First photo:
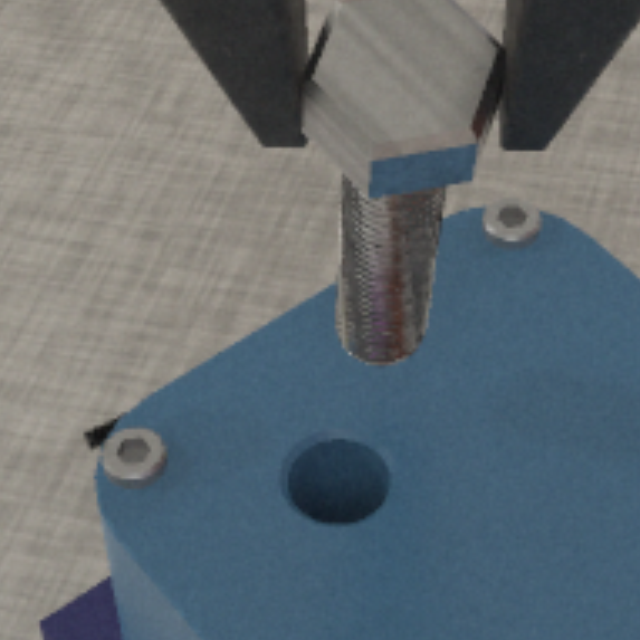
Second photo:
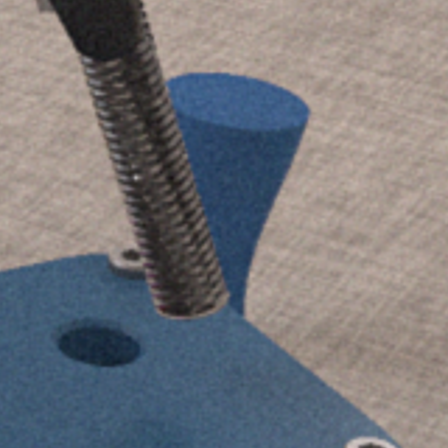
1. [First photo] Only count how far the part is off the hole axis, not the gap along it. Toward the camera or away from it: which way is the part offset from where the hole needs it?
Away
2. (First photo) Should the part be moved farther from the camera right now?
No
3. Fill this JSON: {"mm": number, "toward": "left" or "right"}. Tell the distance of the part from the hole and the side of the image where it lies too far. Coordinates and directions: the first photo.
{"mm": 3.8, "toward": "right"}
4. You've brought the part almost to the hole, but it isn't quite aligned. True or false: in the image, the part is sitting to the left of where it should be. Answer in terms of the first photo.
False
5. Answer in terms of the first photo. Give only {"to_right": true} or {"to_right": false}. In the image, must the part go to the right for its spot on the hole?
{"to_right": false}
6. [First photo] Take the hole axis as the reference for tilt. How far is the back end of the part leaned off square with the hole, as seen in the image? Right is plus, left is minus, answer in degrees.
2°
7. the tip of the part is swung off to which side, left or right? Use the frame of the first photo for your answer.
left
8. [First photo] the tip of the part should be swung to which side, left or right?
right
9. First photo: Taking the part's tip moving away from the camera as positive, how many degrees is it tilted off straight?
17°
